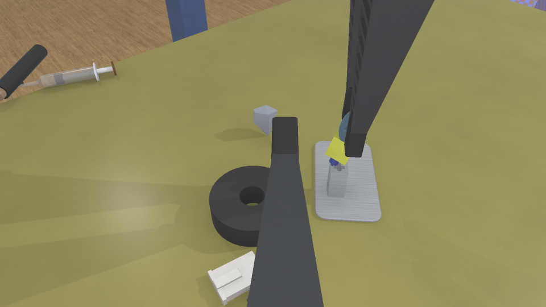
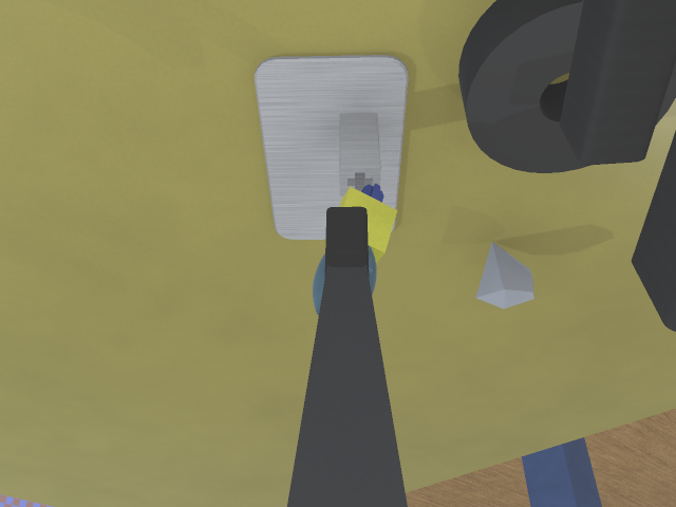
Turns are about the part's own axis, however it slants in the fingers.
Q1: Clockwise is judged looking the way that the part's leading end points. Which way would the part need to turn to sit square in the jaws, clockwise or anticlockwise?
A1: Anticlockwise
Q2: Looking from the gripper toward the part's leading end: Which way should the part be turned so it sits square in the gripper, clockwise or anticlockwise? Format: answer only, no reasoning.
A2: Anticlockwise
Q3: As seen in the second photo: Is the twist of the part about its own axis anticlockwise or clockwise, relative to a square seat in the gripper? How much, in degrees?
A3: Clockwise, 24°
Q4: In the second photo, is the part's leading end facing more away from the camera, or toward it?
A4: Away
